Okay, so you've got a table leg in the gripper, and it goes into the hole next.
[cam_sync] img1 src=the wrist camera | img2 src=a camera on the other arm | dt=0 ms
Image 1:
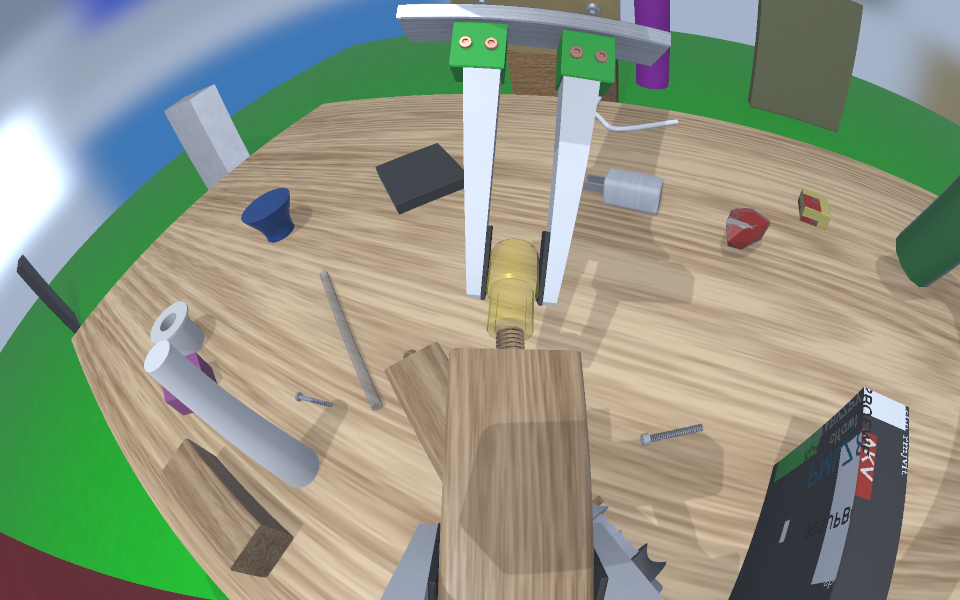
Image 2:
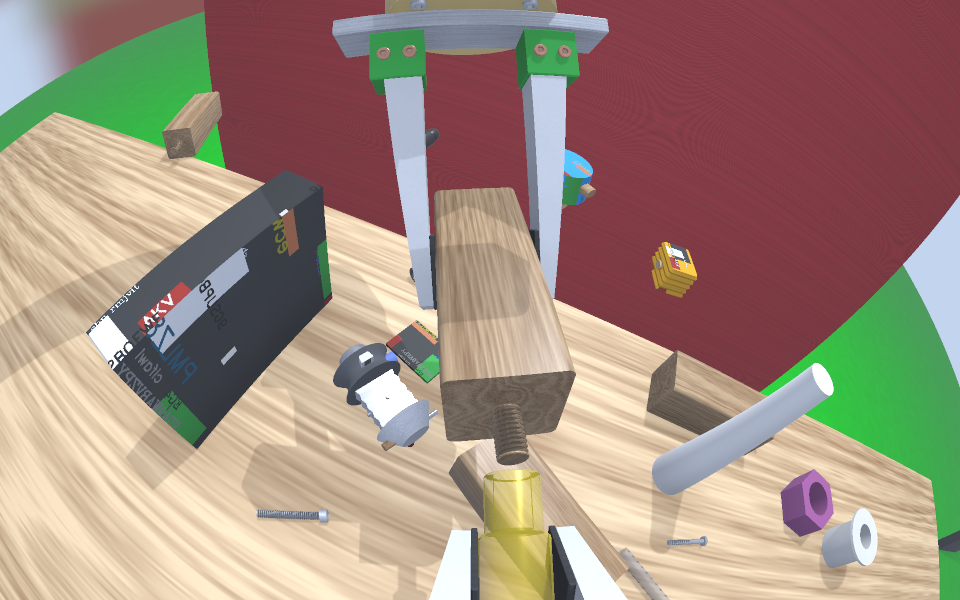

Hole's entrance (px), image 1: (509, 331)
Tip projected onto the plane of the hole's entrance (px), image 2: (513, 471)
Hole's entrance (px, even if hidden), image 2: (511, 475)
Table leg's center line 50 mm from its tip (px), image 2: (488, 306)
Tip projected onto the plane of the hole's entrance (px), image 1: (510, 323)
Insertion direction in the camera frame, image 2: [0.00, 0.79, -0.62]
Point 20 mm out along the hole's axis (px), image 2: (508, 400)
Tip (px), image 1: (509, 332)
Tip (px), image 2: (513, 459)
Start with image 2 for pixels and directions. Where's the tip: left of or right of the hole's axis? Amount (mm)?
Right, 0.5 mm
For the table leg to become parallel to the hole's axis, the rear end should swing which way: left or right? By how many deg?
Right, 5°
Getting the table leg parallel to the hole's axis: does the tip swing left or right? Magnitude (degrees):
Left, 5°
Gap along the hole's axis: 3.1 mm
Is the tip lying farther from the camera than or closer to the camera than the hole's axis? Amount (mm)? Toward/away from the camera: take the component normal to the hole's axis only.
Closer, 3.5 mm
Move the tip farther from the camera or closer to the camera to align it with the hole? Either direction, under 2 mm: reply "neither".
Farther
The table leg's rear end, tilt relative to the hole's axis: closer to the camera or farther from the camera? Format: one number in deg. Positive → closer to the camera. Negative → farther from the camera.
-5
